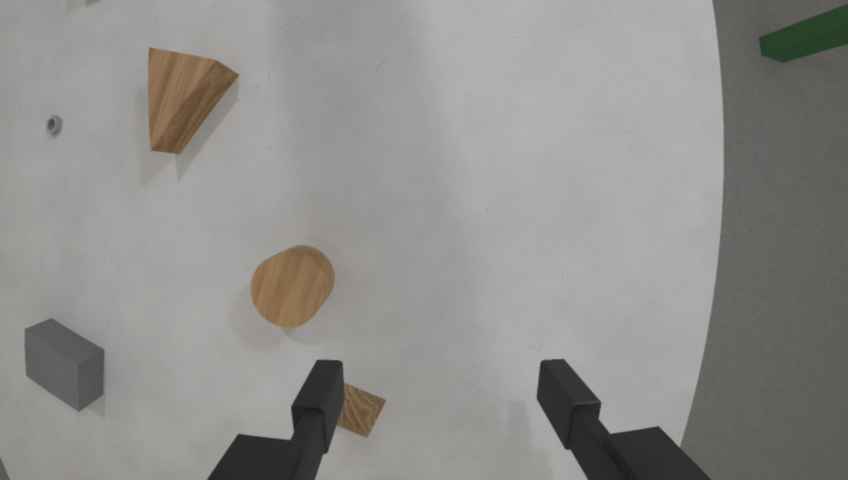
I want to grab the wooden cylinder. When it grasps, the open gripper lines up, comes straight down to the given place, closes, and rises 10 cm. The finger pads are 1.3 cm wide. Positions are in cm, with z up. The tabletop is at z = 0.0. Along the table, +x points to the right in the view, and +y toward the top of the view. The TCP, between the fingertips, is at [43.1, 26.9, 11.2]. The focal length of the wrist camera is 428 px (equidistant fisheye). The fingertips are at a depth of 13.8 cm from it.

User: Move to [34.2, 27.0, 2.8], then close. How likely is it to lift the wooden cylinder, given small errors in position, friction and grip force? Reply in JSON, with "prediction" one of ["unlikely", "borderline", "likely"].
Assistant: {"prediction": "borderline"}

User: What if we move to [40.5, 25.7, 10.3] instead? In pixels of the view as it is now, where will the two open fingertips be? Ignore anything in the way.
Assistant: [281, 396] and [459, 402]

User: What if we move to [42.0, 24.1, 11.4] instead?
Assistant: [320, 451] and [503, 453]

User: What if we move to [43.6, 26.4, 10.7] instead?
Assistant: [362, 389] and [547, 387]

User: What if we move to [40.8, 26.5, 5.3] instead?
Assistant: [317, 333] and [456, 336]
